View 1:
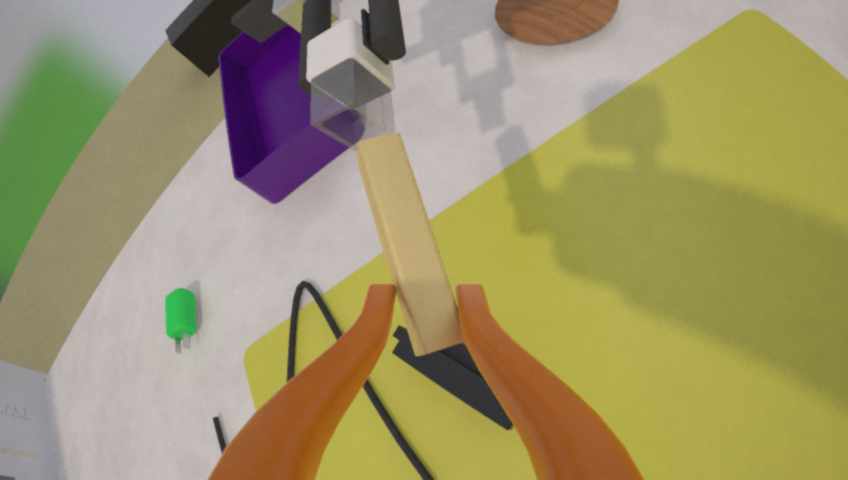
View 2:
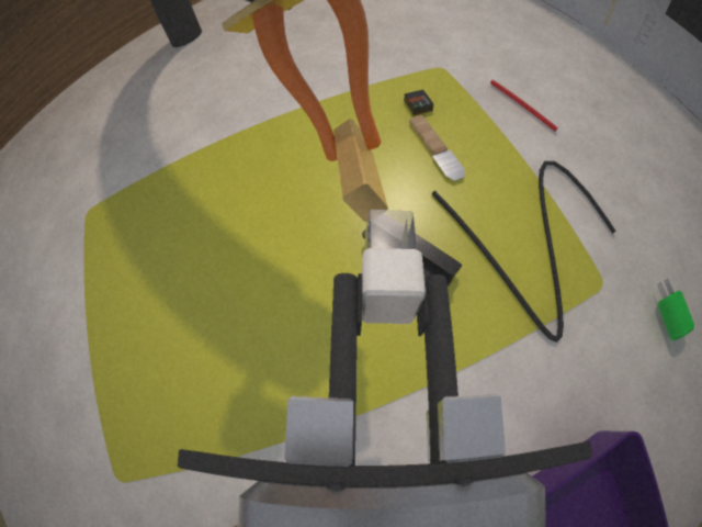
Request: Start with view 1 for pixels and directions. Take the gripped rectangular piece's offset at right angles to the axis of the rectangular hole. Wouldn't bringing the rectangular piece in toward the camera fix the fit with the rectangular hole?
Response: No

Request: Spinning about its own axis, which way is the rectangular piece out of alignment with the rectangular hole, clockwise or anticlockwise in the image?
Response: It's out clockwise.

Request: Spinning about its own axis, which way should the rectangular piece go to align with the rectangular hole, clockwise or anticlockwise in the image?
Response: It should go anticlockwise.

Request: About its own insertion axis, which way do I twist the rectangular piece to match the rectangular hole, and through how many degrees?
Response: Counterclockwise, through 35 degrees.

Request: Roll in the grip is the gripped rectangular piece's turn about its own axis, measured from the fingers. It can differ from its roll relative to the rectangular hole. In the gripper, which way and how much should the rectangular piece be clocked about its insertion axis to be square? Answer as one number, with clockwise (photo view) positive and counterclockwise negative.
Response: -7°

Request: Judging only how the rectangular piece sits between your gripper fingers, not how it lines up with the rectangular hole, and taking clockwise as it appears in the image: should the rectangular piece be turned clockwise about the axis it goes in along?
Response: No

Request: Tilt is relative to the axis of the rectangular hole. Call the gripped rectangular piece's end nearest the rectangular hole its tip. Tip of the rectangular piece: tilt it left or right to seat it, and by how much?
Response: Right by 11°

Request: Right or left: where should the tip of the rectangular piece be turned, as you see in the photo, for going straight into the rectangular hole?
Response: right

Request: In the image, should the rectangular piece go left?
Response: Yes

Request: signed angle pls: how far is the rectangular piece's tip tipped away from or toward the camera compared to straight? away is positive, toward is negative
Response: -3°

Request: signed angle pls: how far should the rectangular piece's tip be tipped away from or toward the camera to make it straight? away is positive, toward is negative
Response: +3°
